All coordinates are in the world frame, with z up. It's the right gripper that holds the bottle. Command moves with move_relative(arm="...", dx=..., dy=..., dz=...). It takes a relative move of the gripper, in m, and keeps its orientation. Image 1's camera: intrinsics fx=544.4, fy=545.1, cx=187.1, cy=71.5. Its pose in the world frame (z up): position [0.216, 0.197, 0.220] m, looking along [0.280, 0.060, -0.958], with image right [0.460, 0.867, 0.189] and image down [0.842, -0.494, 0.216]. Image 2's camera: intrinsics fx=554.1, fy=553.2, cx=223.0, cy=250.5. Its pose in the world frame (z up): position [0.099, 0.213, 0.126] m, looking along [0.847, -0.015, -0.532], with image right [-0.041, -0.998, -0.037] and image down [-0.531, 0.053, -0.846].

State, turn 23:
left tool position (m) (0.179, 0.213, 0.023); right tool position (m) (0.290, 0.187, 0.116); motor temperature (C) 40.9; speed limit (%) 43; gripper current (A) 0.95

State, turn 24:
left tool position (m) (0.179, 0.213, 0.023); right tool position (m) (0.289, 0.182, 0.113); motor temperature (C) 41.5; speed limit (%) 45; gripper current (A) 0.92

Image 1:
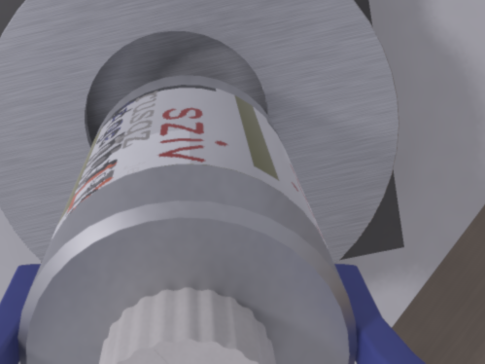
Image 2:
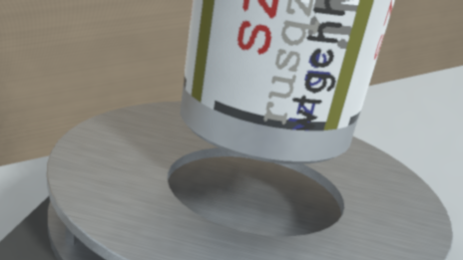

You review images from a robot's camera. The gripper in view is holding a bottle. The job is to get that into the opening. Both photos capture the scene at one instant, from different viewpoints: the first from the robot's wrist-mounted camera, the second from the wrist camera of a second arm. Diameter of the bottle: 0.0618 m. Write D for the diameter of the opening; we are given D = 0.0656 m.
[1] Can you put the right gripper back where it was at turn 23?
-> move_relative(arm="right", dx=0.001, dy=0.005, dz=0.003)

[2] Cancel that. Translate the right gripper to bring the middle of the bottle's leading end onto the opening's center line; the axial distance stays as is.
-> move_relative(arm="right", dx=-0.009, dy=0.000, dz=0.000)

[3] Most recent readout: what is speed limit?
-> 45%
